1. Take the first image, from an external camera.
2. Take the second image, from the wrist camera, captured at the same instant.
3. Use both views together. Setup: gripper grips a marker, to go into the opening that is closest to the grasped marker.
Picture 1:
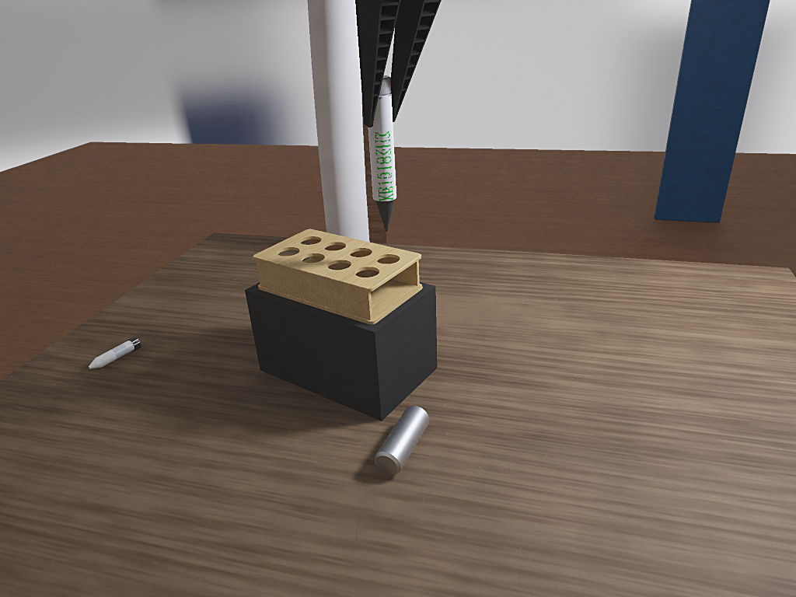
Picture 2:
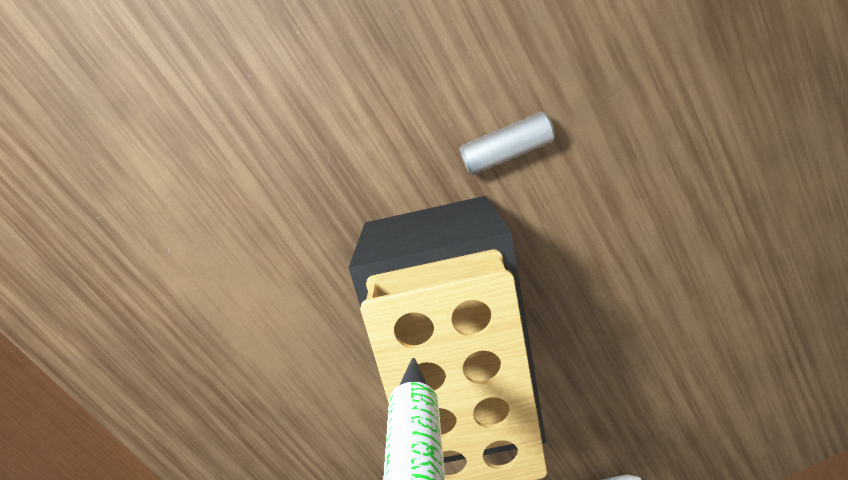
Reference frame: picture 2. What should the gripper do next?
It's lined up and straight, so guide it straight in.

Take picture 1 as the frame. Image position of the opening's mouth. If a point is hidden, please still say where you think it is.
(388, 259)

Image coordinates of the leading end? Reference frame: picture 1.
(386, 231)

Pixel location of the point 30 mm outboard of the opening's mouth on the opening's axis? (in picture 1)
(386, 225)

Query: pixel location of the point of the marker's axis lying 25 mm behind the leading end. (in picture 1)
(384, 201)

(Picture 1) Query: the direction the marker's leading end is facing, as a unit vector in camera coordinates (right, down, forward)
[0.05, 0.88, 0.47]

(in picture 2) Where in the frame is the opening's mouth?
(414, 330)

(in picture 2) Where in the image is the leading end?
(413, 359)

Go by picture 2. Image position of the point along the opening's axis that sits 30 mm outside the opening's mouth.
(414, 366)

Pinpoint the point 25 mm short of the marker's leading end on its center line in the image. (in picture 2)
(413, 396)

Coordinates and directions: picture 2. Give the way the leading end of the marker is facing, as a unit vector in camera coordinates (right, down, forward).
[-0.03, -0.32, 0.95]

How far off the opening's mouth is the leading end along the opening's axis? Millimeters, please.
25 mm

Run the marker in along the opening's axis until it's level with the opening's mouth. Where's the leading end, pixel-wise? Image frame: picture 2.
(413, 330)

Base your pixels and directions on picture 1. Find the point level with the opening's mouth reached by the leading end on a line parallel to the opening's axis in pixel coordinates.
(388, 258)

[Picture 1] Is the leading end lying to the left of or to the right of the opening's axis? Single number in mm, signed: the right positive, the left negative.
0
